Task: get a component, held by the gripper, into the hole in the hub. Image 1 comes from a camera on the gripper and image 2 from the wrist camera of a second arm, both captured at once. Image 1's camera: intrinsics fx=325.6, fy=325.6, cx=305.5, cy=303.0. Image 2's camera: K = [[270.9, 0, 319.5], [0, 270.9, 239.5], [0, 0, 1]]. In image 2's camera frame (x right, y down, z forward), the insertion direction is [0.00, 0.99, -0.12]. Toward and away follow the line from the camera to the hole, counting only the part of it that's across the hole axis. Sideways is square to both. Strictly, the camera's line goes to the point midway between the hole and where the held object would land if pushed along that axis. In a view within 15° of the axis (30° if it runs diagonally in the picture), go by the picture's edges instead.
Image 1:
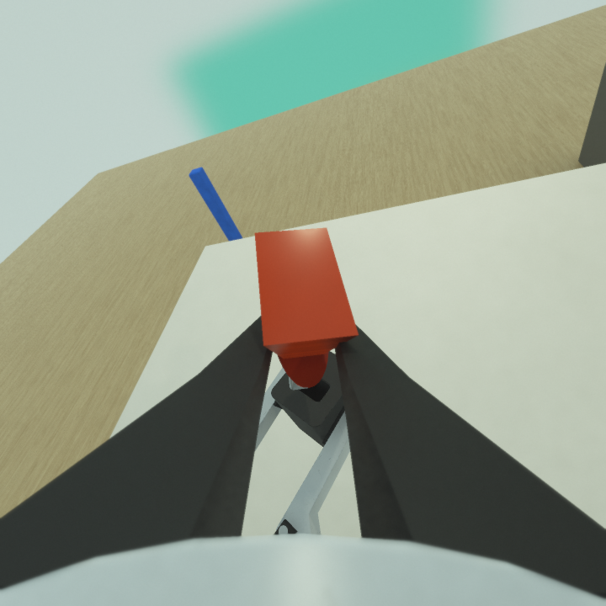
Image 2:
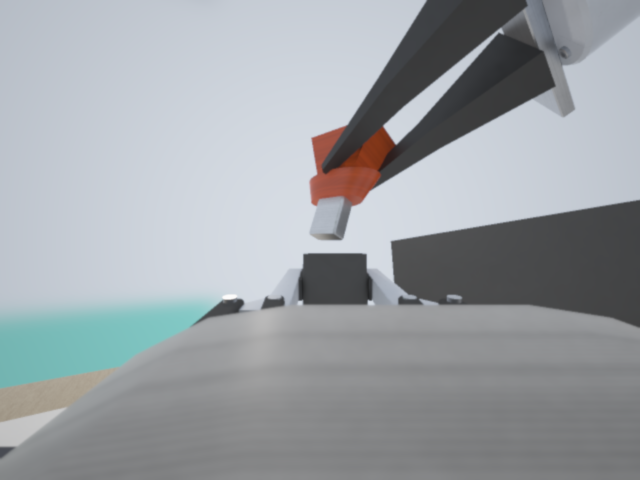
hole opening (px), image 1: (309, 384)
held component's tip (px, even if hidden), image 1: (298, 370)
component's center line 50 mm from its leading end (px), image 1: (299, 304)
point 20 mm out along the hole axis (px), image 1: (296, 363)
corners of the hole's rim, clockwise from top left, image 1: (301, 366), (331, 385), (318, 403), (288, 382)
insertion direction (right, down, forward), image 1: [0.29, 0.63, 0.72]
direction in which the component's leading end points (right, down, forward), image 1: [-0.03, 0.63, 0.78]
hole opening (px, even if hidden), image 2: (331, 255)
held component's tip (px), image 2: (325, 237)
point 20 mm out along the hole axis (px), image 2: (331, 218)
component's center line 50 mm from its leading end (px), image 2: (347, 160)
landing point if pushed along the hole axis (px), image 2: (325, 255)
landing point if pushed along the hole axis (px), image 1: (304, 380)
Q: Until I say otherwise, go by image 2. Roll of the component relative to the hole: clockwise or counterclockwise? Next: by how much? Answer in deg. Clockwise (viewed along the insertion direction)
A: clockwise, 42°
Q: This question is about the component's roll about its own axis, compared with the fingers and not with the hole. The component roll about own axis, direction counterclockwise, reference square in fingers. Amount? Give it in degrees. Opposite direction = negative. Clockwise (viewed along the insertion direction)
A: +9
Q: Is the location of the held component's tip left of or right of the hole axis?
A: left
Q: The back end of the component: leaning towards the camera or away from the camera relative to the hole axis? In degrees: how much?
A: away, 11°
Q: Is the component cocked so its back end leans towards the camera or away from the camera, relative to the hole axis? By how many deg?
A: away, 11°
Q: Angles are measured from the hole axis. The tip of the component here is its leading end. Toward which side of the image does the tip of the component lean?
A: Left
